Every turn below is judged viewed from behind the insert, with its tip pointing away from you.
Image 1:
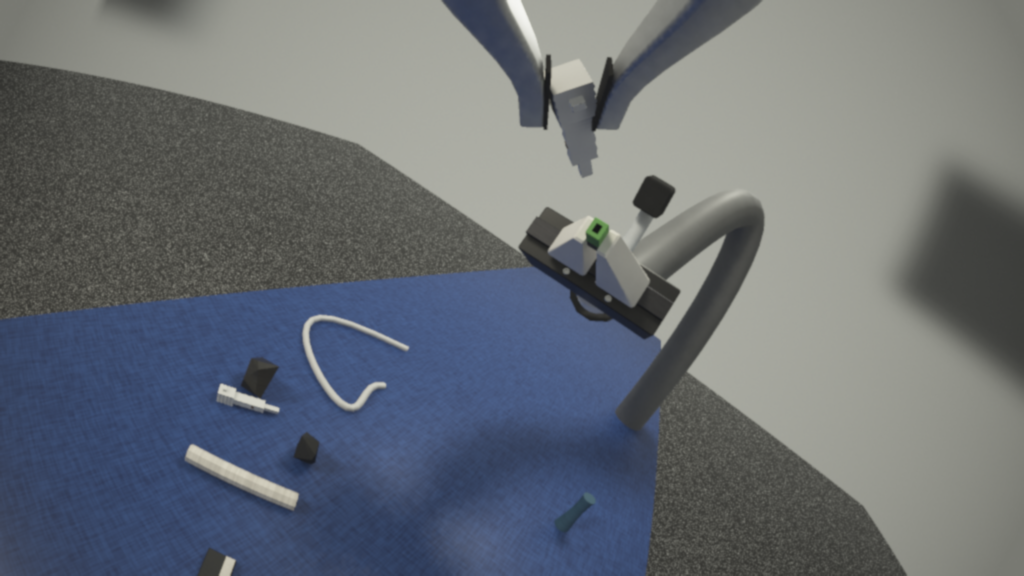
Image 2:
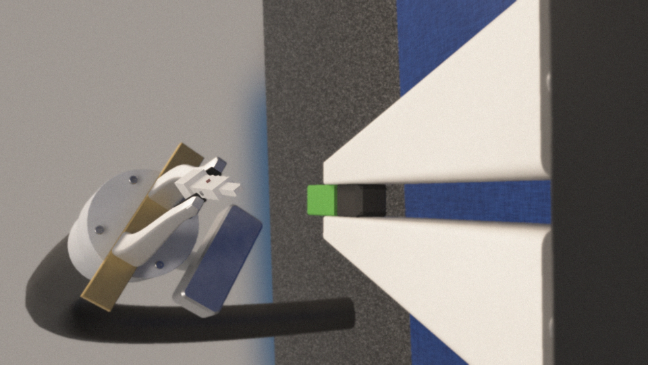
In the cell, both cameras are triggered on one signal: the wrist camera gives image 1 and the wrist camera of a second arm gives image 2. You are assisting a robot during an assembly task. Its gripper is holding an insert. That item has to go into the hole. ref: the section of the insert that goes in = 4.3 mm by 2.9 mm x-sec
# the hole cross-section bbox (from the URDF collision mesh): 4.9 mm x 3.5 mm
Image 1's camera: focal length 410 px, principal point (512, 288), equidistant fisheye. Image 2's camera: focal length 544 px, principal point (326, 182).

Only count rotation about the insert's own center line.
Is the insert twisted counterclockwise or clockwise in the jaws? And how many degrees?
18° counterclockwise

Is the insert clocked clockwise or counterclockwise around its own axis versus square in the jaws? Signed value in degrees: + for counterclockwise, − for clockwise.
18

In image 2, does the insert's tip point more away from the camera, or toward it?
toward
